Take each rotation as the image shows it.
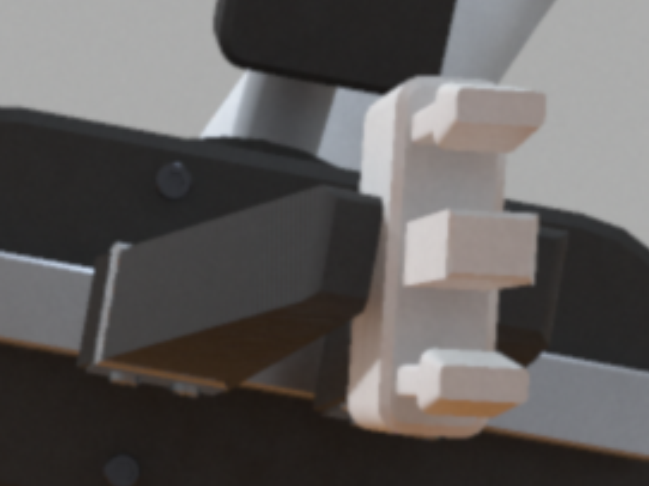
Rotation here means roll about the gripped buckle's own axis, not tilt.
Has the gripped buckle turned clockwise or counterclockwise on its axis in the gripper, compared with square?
Counterclockwise
